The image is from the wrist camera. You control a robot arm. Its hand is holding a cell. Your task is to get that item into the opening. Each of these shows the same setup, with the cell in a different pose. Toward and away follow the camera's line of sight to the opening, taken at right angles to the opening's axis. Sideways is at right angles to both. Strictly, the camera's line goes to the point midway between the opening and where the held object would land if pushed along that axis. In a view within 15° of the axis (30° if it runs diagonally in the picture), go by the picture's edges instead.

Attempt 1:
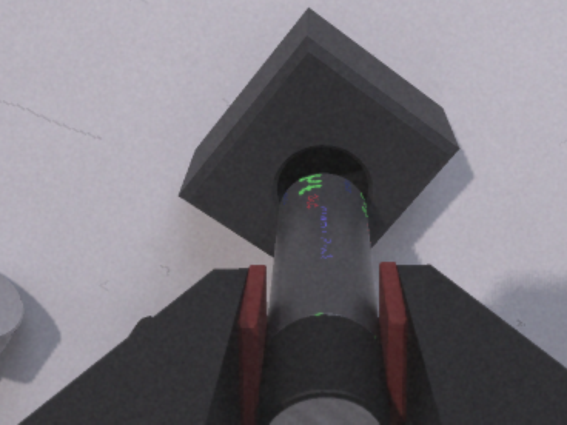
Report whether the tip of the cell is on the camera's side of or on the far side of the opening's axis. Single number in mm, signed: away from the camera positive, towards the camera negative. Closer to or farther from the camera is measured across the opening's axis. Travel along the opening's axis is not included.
0.0
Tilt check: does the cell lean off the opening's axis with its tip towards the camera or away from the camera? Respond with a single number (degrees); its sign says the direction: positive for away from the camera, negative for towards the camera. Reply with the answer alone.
0.0
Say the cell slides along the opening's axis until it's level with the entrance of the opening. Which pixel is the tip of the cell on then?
[322, 191]
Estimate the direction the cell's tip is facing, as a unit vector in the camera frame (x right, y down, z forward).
[-0.06, -0.30, 0.95]

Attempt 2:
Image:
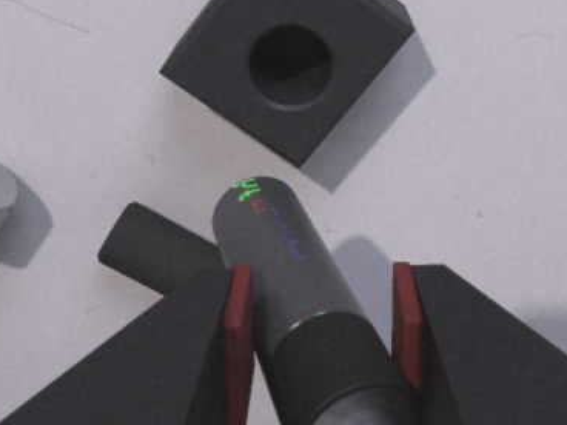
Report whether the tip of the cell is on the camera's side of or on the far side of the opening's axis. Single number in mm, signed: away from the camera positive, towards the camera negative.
+16.4
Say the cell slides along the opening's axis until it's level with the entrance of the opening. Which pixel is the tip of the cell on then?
[267, 146]
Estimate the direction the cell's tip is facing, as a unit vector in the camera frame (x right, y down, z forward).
[-0.35, -0.29, 0.89]

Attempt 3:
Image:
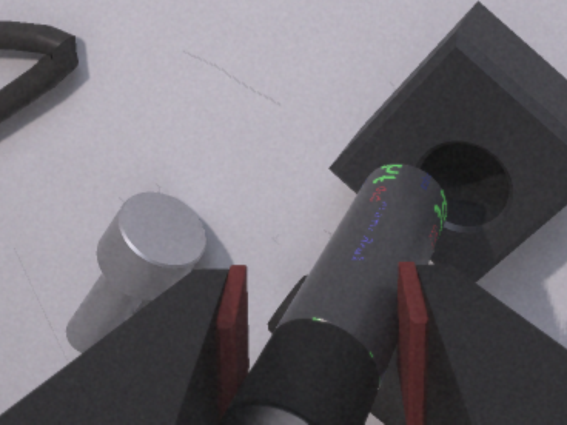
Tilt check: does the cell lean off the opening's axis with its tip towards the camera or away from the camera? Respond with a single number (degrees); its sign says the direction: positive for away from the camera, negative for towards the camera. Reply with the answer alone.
-3.5
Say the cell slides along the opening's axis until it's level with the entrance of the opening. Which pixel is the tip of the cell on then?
[420, 173]
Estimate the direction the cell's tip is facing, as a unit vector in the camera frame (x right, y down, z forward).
[0.30, -0.37, 0.88]

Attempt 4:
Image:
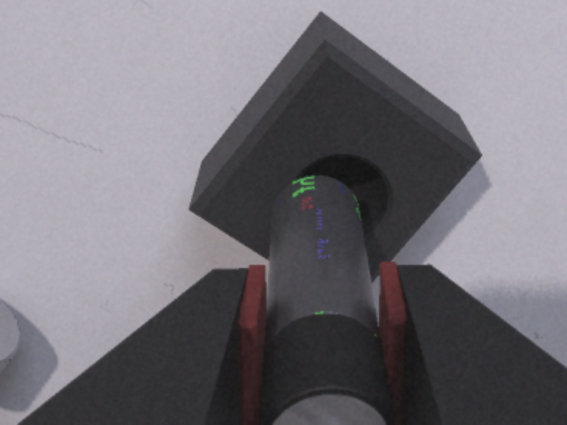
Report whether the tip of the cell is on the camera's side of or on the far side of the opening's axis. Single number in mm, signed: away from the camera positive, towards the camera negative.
+1.2
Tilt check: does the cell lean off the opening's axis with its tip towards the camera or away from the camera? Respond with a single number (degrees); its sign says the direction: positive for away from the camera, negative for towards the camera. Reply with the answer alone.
-0.2
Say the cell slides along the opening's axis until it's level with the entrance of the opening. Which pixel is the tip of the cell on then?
[315, 211]
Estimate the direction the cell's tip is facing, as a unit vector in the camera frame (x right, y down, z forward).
[-0.09, -0.28, 0.95]

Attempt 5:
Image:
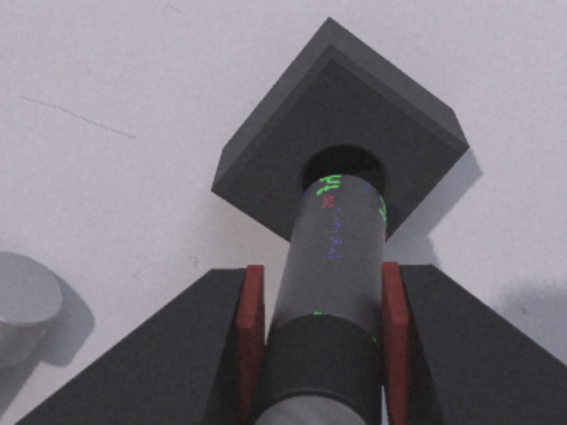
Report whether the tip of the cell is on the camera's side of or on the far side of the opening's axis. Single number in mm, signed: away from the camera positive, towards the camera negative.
-4.3
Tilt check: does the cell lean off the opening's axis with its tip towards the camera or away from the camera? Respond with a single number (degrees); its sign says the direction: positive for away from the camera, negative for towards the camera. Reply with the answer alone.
+0.7
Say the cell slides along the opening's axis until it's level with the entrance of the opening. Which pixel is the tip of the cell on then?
[339, 165]
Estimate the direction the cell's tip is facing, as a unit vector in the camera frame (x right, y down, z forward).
[0.03, -0.29, 0.96]

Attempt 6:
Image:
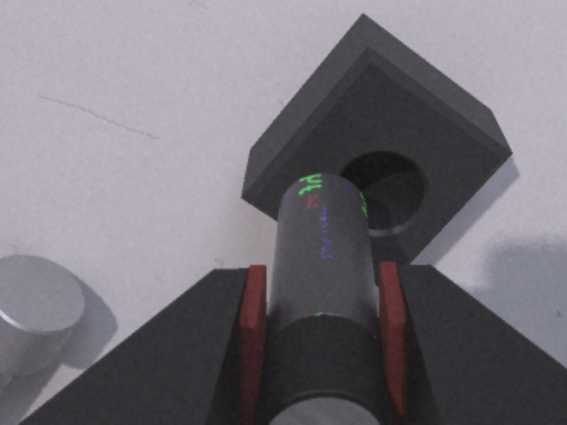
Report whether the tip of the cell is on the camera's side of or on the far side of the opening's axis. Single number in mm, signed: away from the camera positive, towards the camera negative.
-3.7
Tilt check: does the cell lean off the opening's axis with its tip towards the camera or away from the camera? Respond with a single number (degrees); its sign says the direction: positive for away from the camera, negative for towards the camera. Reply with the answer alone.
+2.3
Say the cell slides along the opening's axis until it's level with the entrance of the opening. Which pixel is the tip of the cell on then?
[322, 180]
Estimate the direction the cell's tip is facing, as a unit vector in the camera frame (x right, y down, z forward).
[-0.06, -0.30, 0.95]

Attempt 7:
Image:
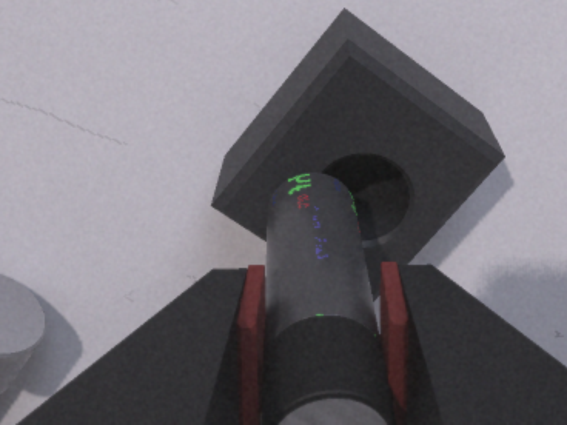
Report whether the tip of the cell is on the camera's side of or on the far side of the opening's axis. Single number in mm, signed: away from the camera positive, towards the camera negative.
+0.9
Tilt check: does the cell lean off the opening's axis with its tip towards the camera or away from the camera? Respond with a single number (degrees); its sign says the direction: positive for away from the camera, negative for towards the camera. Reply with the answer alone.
-0.1
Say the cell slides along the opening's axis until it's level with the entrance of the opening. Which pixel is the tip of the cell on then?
[311, 208]
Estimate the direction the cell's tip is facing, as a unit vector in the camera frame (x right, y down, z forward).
[-0.11, -0.30, 0.95]

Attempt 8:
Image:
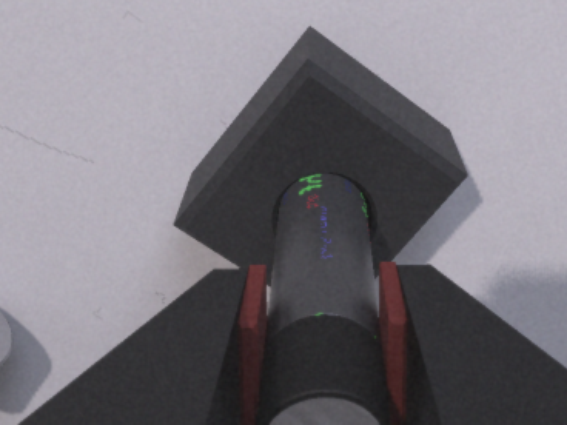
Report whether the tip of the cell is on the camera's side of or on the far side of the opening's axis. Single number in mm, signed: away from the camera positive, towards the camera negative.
-1.7
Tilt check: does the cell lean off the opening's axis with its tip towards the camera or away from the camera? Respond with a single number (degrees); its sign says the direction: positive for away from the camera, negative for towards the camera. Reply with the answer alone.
0.0
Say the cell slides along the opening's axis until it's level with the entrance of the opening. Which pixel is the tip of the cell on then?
[322, 211]
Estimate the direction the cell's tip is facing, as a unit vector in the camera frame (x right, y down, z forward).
[-0.06, -0.30, 0.95]
